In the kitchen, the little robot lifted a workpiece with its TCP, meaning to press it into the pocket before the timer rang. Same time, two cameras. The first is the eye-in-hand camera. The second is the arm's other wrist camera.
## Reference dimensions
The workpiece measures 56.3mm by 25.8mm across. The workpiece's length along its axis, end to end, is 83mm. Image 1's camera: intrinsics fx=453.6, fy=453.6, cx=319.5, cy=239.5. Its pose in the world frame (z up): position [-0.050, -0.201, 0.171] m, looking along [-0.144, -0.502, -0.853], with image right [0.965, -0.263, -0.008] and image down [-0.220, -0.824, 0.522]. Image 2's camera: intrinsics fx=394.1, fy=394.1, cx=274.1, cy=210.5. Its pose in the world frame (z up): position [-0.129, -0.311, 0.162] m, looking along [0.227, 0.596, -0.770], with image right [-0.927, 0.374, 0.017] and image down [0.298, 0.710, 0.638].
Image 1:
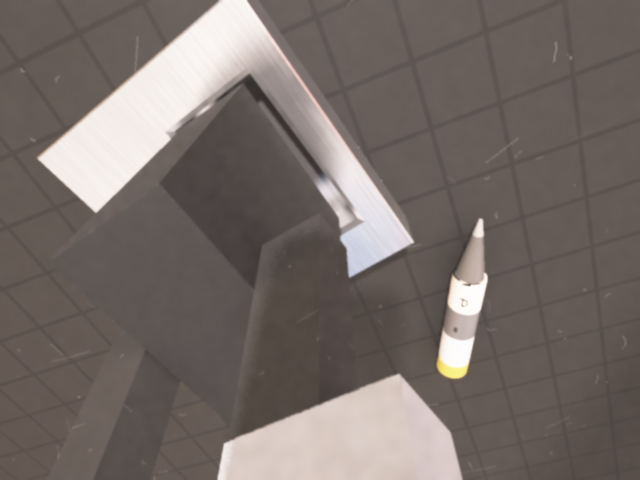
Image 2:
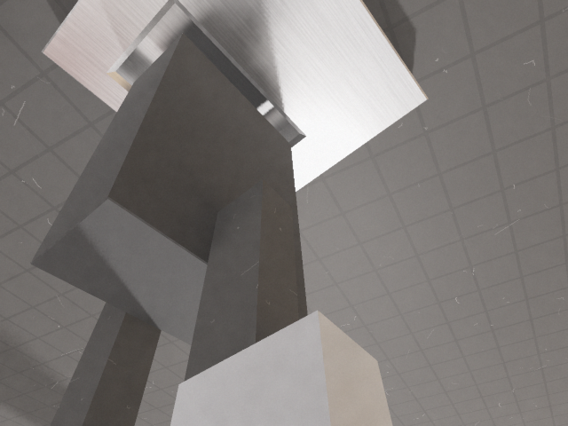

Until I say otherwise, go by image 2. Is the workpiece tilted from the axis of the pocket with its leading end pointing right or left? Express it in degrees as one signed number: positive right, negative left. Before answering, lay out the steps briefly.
Leading end at (217, 115)
50 mm back along its center line: (202, 202)
If it were straight, that would be at (200, 196)
The difference has a component of 3.0 px right
At about 3.64 px/mm, that's 3.0 / 3.64 = 0.8 mm
Its rear end leans asin(0.8 / 50) = 1° that way, so its leading end points left
Final answer: -1
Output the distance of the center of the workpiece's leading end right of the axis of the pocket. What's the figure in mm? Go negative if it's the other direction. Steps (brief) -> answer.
Leading end at (217, 115), pocket at (212, 106)
Gap along the axis ≈ 2.5 mm
Pushed straight in, it lands at (218, 112)
Its miss has a component of 6.9 px right
Scale that way ≈ 2.7 px/mm
Offset = 6.9 / 2.7 = 2.6 mm
Final answer: 2.6
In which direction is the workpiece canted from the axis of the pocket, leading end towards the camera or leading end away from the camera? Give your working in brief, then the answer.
If it were straight, the workpiece would be seen about 27° from end-on
It's seen about 29° from end-on
Its rear end leans 29 - 27 = 2° away from the camera, so its leading end points towards the camera
Final answer: towards
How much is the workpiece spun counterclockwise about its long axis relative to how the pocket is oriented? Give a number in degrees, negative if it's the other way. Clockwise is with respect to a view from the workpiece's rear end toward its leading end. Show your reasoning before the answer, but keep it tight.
Across its leading end, its midline runs from (157, 58) to (266, 162)
Matched to the pocket, that would run from (156, 59) to (267, 161)
So it's rolled about 1° clockwise
Final answer: -1
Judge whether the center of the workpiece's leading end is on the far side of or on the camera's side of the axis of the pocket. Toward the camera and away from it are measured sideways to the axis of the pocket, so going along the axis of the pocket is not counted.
far side
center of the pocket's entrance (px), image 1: (270, 179)
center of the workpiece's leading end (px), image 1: (264, 174)
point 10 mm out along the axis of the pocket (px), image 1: (267, 191)
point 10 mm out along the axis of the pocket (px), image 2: (209, 118)
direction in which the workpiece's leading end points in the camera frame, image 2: [-0.02, -0.67, 0.74]
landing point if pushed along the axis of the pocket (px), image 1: (265, 172)
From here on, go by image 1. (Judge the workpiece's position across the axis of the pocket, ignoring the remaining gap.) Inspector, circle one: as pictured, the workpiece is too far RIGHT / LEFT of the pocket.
Left
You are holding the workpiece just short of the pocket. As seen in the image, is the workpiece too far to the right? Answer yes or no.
No
